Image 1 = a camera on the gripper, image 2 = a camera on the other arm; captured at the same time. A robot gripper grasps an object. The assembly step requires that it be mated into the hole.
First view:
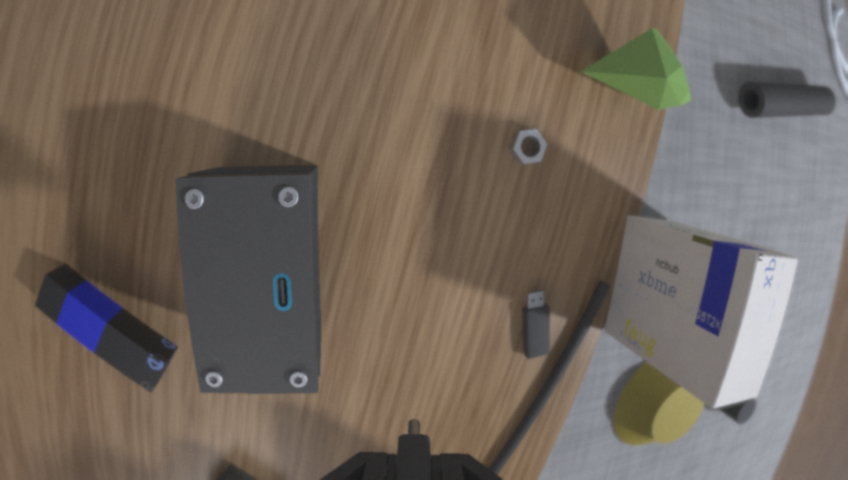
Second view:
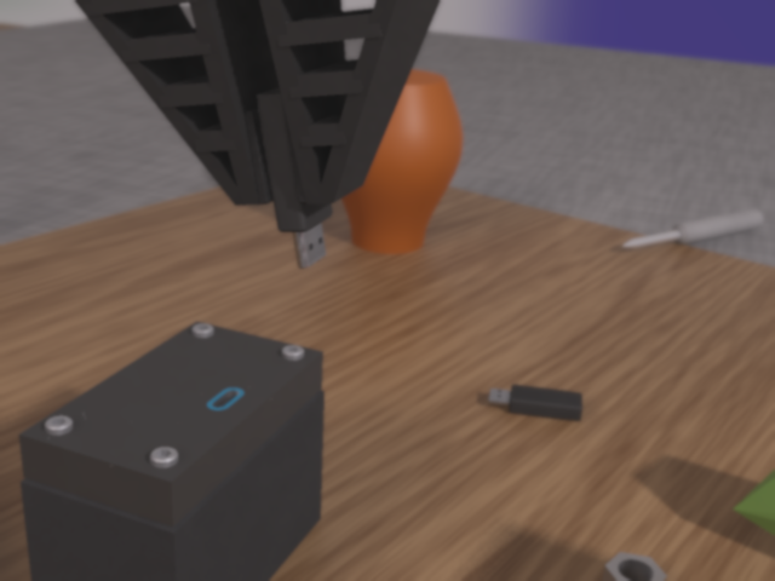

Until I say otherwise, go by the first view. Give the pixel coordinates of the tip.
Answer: (413, 434)
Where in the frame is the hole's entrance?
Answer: (282, 292)
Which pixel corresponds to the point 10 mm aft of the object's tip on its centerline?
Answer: (413, 466)
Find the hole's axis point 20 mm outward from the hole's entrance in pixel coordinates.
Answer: (273, 320)
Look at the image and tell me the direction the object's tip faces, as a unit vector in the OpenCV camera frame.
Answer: [-0.01, -0.22, 0.98]
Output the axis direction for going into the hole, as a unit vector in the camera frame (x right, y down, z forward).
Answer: [-0.20, -0.21, 0.96]
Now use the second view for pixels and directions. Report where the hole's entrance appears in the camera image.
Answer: (225, 398)
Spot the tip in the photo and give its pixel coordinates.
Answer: (312, 261)
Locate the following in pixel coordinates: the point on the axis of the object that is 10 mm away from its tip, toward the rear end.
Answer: (303, 207)
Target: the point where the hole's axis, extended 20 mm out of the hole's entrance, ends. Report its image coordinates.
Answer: (224, 316)
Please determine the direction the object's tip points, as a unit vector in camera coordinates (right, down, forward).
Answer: [0.12, 0.94, 0.32]
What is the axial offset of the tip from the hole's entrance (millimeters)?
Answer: 43.5 mm
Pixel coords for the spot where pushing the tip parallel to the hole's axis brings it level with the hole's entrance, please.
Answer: (307, 470)
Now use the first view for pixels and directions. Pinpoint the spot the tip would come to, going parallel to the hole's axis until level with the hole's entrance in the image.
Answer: (387, 344)
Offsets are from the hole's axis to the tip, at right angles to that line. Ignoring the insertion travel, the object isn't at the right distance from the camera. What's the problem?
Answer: It's too far from the camera.
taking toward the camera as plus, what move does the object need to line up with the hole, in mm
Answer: +16.7 mm
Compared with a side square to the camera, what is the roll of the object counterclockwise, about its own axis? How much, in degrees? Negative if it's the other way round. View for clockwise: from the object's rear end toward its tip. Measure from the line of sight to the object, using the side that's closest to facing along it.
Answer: 0
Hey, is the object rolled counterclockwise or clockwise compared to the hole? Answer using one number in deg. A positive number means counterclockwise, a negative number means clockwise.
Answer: 0
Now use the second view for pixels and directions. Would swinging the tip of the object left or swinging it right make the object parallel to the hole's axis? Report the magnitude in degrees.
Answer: Left, 10°
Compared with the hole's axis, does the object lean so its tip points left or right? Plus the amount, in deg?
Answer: Right, 10°
